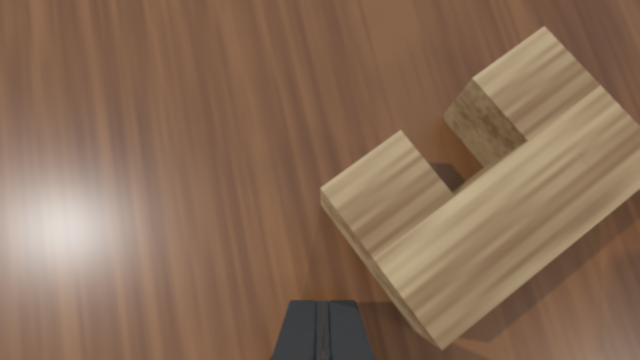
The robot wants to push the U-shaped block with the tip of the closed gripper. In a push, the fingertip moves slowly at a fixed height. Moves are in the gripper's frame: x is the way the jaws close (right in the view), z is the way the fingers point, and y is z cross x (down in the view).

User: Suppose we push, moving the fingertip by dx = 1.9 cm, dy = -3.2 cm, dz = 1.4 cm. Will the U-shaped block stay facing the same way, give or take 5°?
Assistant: No
